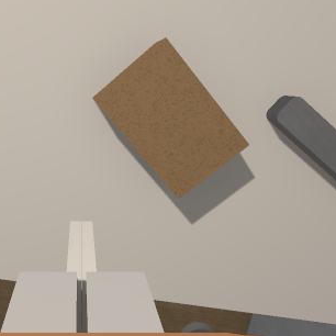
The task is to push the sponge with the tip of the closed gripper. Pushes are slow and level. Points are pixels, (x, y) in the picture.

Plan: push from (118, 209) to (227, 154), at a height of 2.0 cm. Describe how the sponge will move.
It slides, and turns counterclockwise by about 40° (seen from above).
